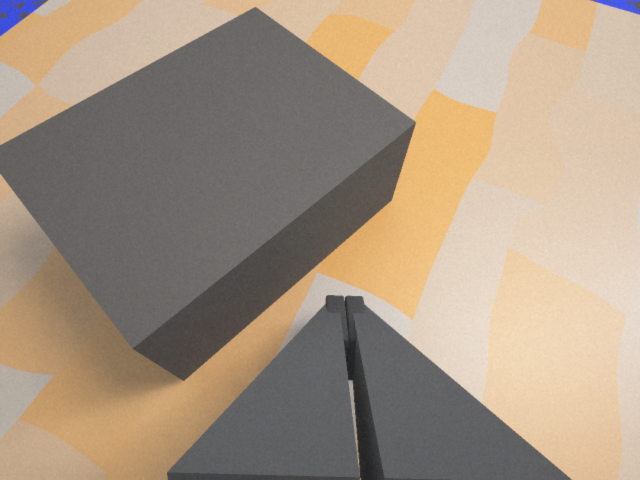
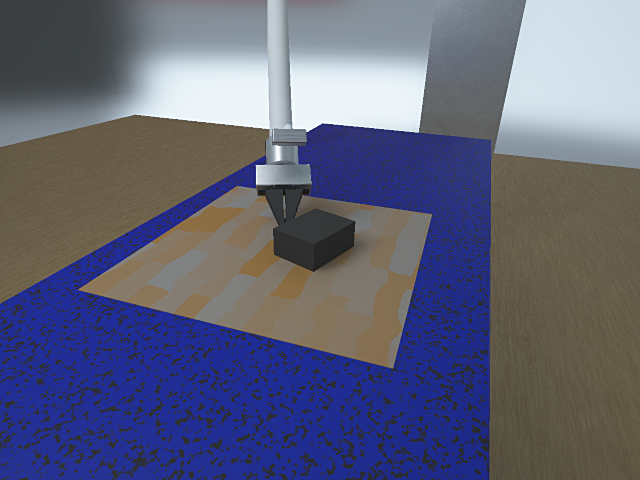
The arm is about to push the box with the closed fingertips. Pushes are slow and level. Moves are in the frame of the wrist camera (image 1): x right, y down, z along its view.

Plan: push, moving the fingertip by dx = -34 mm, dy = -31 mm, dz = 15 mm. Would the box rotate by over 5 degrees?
No
